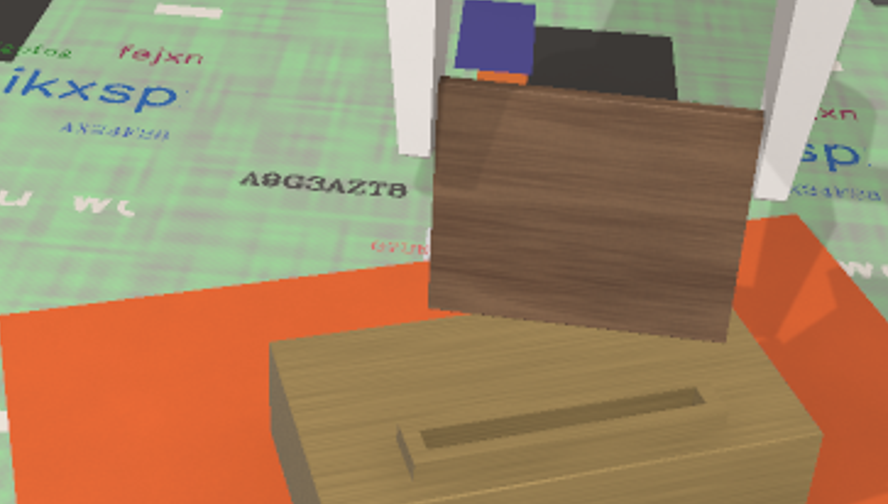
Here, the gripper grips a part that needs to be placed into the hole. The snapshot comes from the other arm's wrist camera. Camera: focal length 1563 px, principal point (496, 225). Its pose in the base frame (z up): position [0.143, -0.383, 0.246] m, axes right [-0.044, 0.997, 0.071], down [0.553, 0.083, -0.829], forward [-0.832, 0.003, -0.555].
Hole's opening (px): (565, 417)
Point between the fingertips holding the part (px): (592, 167)
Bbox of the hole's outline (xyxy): [419, 386, 706, 449]
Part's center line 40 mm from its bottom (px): (597, 125)
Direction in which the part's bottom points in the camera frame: [-0.06, 0.84, 0.54]
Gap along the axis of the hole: 23 mm
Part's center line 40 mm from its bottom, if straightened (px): (600, 128)
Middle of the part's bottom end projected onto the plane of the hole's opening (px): (563, 420)
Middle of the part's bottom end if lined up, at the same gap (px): (578, 319)
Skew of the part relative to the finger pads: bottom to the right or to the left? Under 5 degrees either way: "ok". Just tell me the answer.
ok
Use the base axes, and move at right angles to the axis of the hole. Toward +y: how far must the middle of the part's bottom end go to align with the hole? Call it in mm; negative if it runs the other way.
0
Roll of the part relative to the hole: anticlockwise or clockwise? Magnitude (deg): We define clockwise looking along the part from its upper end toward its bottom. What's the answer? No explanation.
Clockwise, 25 degrees
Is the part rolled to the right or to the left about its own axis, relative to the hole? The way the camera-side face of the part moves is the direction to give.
Left
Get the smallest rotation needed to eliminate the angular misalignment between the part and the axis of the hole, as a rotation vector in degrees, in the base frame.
[-1, 1, 0]
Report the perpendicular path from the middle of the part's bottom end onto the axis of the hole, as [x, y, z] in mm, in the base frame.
[-0.9, 0.4, 0.0]
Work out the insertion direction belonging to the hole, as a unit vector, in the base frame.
[0.00, 0.00, -1.00]
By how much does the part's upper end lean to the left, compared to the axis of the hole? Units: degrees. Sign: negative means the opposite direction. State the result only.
1
